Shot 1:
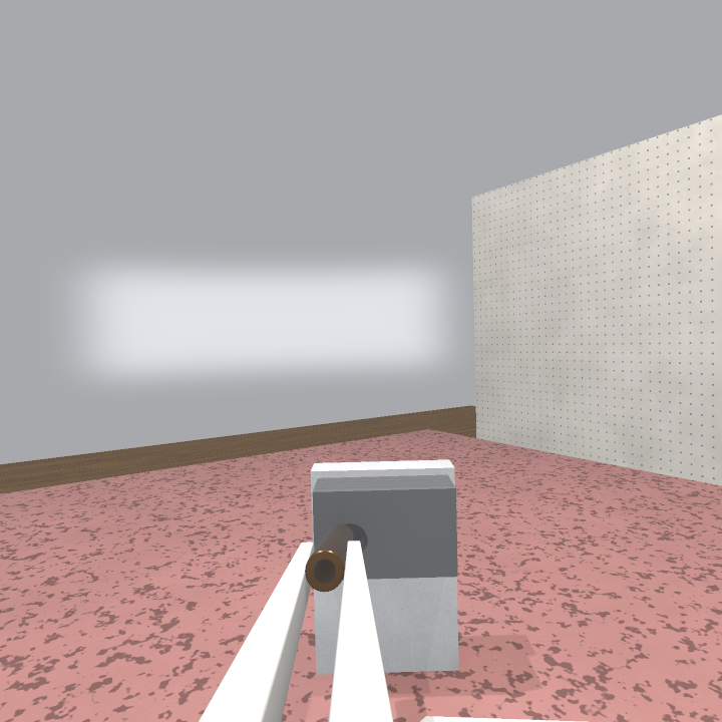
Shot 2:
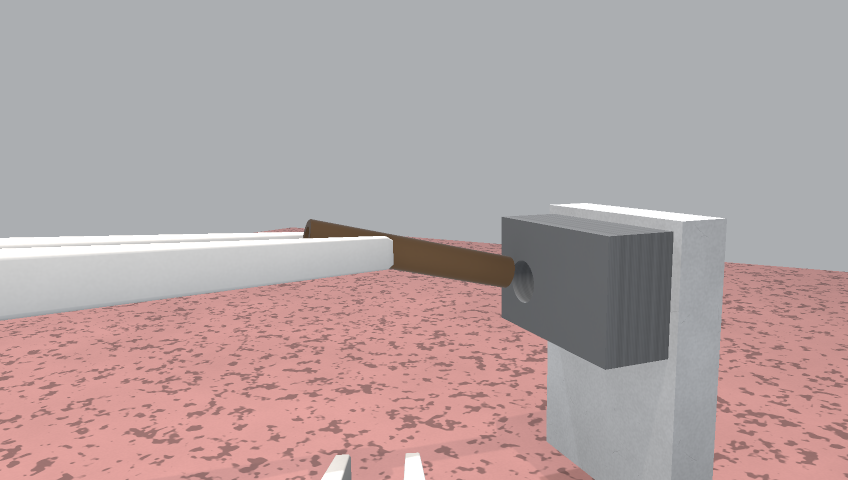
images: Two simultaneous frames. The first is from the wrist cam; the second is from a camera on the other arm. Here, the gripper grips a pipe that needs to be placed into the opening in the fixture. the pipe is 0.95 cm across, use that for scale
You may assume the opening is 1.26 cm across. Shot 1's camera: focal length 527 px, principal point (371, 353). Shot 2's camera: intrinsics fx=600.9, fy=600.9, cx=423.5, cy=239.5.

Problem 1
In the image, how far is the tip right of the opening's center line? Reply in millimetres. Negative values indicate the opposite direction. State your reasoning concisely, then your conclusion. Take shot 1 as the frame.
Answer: Tip at (340, 537), opening at (350, 540)
Gap along the axis ≈ 3.7 mm
Pushed straight in, it lands at (340, 534)
Its miss has a component of 10.1 px left
Scale that way ≈ 2.77 px/mm
Offset = 10.1 / 2.77 = 3.6 mm
So: -3.6

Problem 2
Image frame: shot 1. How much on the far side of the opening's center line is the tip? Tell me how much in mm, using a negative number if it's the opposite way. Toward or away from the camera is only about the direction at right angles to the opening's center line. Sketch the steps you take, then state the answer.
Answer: Shot 1: tip at (340, 537), opening at (350, 540)
Shot 2: tip at (506, 272), opening at (522, 281)
Let g be the gap along the axis, d the offset away from shot 1's camera, and s the offset to the right in shot 1
s ≈ -3.6 mm
In shot 1 it looks -0.7 mm out along the axis: 0.36 g + 0.93 d + 0.02 s = -0.7
In shot 2 it looks 4.5 mm out along the axis: 0.87 g + 0.18 d - 0.46 s = 4.5
Solving: g = 3.7 mm, d = -2.1 mm
So: -2.1

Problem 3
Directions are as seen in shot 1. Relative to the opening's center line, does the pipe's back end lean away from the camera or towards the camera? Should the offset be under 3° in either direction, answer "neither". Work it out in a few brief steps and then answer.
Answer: Tip at (340, 537)
50 mm back along its center line: (328, 563)
If it were straight, that would be at (329, 610)
The difference has a component of 44.1 px towards the camera
At about 3.79 px/mm, that's 44.1 / 3.79 = 11.6 mm
Its back end leans asin(11.6 / 50) = 13° that way, so its tip points away from the camera
So: Towards
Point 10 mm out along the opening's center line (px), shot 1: (349, 552)
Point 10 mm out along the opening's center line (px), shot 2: (492, 284)
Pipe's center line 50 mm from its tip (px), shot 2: (345, 243)
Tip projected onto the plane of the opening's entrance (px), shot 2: (517, 271)

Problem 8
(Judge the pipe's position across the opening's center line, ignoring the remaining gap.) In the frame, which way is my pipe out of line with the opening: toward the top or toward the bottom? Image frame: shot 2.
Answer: top

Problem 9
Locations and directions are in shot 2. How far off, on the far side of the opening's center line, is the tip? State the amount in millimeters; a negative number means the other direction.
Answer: +2.6

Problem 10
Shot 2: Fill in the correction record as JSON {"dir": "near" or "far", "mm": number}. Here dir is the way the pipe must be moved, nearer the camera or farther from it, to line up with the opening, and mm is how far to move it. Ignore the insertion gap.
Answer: {"dir": "near", "mm": 2.6}
